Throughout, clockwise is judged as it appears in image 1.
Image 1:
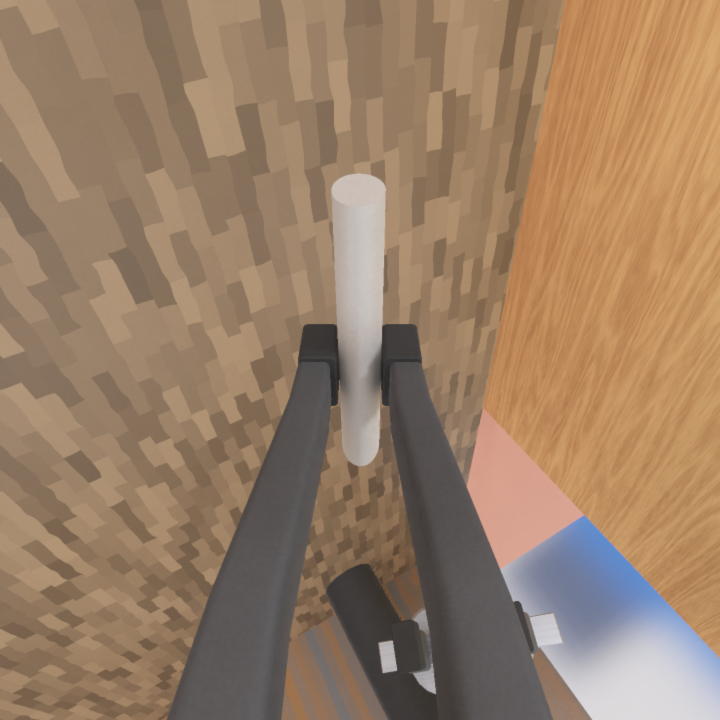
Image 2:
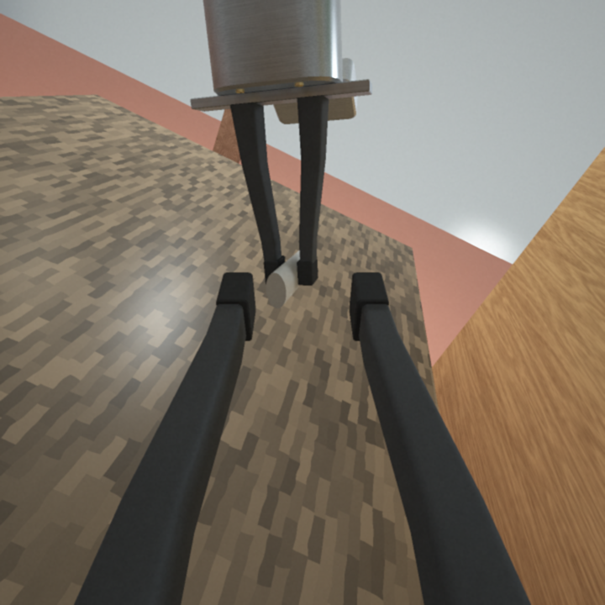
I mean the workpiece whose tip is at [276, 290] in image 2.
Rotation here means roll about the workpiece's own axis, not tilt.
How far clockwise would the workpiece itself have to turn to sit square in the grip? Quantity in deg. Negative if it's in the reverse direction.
0
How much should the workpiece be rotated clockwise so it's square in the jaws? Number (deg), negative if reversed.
0
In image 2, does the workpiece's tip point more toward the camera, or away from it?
Toward
